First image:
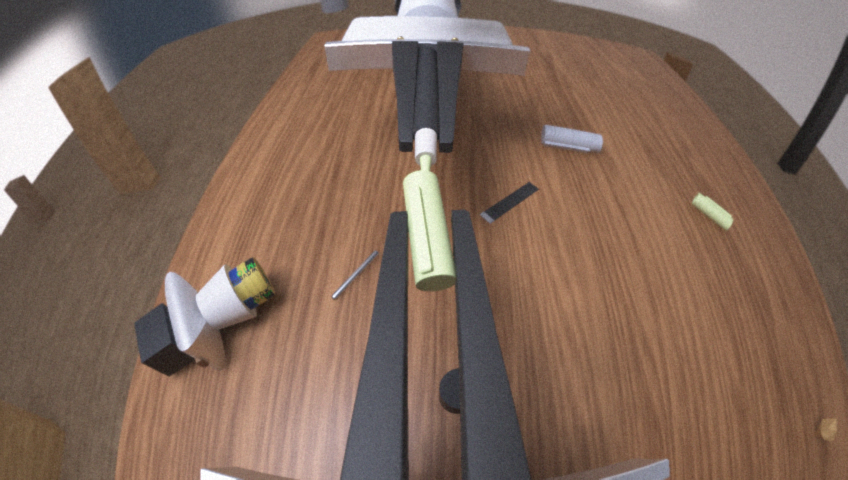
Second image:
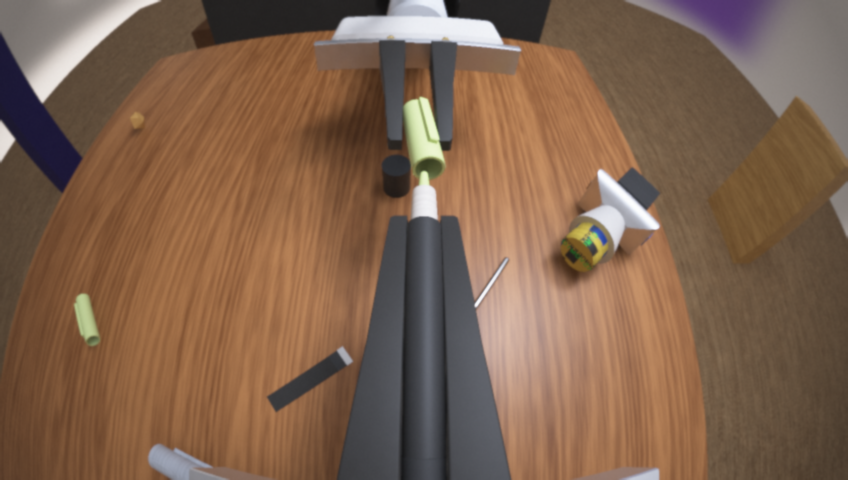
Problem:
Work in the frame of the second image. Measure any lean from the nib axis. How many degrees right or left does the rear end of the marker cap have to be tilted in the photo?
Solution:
8.1° right.

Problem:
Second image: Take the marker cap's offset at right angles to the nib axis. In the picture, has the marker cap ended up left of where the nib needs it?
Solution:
No

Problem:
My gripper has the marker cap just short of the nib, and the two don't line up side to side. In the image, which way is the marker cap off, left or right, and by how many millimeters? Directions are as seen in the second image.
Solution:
Right, 2 mm

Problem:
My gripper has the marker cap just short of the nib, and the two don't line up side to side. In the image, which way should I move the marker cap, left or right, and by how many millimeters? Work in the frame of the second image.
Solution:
Left, 2 mm

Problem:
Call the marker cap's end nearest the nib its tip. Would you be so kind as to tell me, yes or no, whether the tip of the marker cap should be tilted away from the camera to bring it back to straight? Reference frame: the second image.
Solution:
Yes

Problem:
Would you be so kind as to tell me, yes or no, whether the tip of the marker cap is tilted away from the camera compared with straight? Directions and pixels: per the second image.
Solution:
No
